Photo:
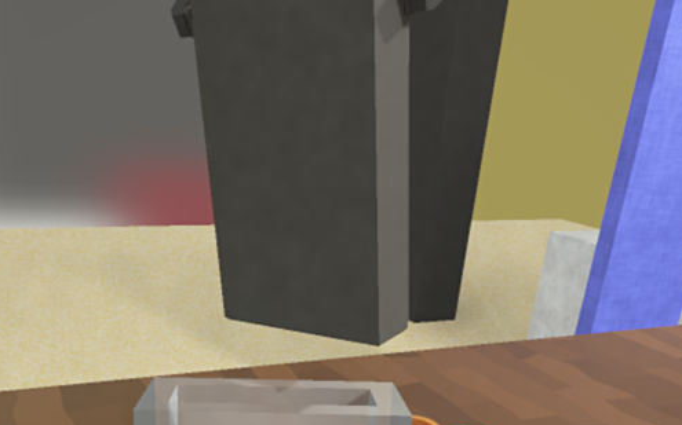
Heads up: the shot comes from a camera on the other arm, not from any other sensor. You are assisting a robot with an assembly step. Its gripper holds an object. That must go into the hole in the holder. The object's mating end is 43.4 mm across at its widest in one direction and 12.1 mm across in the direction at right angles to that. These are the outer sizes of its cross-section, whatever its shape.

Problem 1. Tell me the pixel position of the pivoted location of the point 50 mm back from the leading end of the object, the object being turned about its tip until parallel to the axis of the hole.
(320, 90)

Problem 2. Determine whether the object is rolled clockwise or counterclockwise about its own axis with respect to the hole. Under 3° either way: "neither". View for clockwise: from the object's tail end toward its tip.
clockwise

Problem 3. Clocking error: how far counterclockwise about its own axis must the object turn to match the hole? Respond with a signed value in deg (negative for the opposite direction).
38

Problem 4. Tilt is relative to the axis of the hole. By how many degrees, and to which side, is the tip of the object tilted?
5° to the right

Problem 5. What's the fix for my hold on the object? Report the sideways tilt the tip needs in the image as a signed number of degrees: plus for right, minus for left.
-5°

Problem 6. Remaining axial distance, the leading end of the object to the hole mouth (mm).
14 mm

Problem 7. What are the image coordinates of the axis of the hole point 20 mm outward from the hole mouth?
(275, 306)

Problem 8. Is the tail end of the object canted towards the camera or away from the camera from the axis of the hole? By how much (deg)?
towards, 8°

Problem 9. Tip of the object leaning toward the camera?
No

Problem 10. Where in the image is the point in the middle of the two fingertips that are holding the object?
(290, 13)

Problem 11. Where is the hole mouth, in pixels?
(273, 395)

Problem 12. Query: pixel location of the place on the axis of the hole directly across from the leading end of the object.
(274, 332)

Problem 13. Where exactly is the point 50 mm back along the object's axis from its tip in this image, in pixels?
(298, 88)

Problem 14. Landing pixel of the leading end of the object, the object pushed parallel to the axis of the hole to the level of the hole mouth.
(309, 384)

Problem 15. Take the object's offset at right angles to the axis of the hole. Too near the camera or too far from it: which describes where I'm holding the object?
Too far from it.

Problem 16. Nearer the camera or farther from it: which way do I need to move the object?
Nearer the camera.

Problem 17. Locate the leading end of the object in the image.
(311, 325)

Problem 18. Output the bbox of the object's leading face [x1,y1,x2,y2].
[229, 307, 403, 346]
